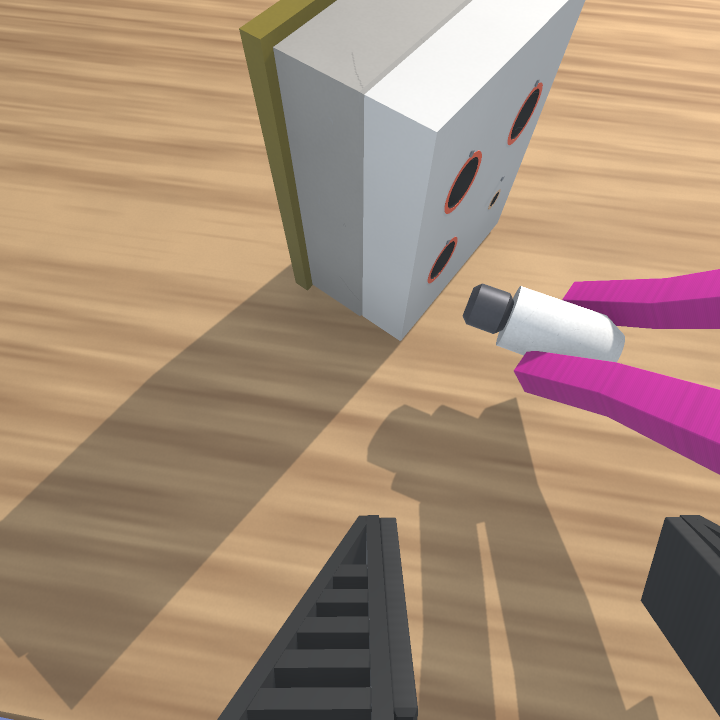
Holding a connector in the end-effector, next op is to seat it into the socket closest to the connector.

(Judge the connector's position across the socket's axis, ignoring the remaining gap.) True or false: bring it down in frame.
False

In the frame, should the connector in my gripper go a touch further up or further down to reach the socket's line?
up

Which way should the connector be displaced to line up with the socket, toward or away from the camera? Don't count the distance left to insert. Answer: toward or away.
away

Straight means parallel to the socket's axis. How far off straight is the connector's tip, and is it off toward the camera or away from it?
8°, toward the camera

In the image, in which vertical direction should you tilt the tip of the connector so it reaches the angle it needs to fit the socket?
Up
